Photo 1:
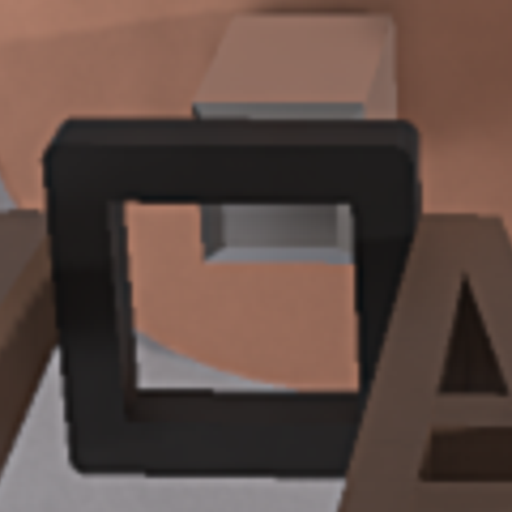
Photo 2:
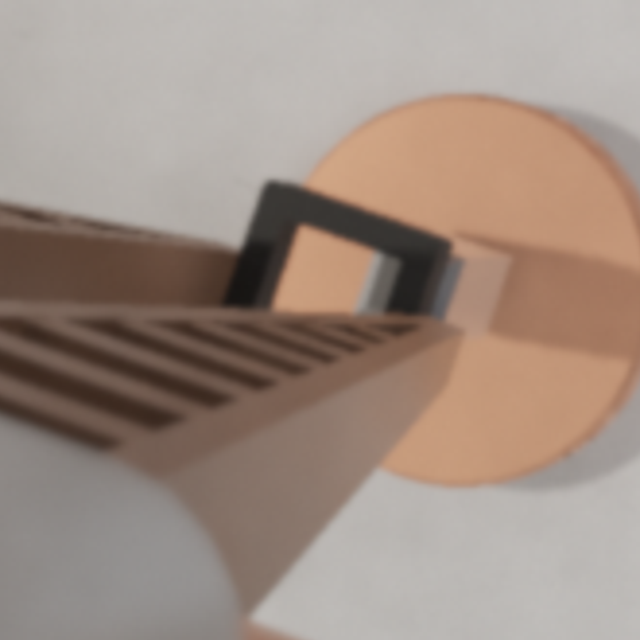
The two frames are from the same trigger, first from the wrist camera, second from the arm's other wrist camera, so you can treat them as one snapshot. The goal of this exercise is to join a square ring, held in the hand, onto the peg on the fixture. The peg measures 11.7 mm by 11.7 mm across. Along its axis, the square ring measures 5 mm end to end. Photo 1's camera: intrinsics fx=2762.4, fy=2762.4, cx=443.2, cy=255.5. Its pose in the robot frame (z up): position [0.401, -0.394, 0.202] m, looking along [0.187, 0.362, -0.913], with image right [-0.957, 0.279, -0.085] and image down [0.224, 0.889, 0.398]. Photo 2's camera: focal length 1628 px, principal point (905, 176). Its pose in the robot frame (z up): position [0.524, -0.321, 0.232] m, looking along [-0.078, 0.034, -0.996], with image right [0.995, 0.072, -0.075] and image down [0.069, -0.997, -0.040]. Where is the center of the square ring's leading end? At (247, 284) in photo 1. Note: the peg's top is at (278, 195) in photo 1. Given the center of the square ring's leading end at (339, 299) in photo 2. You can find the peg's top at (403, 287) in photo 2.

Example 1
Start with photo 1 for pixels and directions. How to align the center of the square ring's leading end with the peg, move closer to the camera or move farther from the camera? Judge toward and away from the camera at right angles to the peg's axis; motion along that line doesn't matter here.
Farther
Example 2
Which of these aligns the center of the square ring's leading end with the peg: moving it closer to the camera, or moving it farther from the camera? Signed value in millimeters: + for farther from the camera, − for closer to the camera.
1.2
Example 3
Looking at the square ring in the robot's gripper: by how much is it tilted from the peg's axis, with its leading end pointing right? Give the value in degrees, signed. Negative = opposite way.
0
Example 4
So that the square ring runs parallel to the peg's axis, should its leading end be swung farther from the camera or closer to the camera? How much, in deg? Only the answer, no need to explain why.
0°
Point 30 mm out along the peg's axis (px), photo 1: (206, 392)
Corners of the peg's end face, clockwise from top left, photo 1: (218, 141), (333, 141), (338, 248), (225, 247)
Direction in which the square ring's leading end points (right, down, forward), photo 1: [0.09, -0.40, 0.91]
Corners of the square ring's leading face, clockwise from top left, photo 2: (283, 178), (457, 239), (395, 421), (222, 358)
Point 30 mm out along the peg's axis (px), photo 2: (297, 295)
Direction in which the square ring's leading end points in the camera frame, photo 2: [0.08, 0.04, 1.00]
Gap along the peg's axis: 17.2 mm
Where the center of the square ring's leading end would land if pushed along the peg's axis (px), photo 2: (396, 294)
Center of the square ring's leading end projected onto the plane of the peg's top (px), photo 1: (285, 179)
